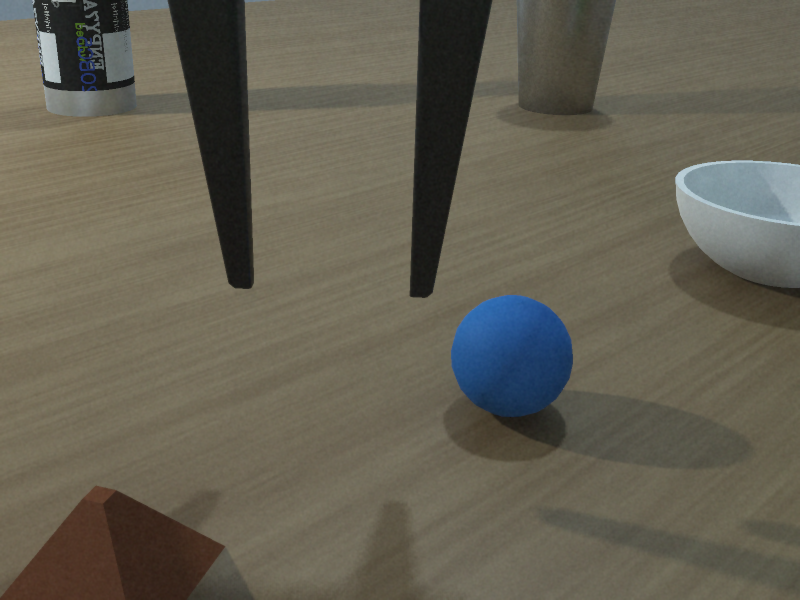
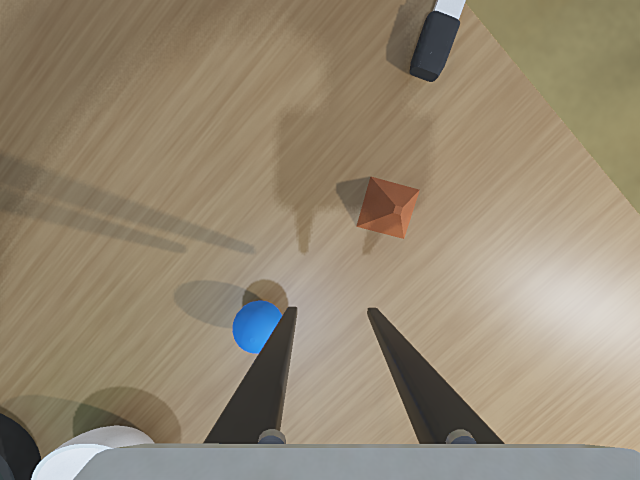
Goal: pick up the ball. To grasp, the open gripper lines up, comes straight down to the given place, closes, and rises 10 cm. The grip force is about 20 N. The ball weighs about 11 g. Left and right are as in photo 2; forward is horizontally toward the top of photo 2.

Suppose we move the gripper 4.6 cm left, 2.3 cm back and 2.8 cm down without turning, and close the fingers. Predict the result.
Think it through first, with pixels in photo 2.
Open fingertips: [230, 325] and [287, 325]
Their height above the table: 1.6 cm
Way in: clear.
The fingers overlap it by 1.6 cm from their tips.
Width at the pads: 3.2 cm
Once gripped, the pads press on it head-on.
Weight: about 11 g
Center of mass: [258, 326], 0.1 cm horizontally from the middle of where it's gripped
The pads can hold that.
Answer: It's held firmly, and lifts cleanly.
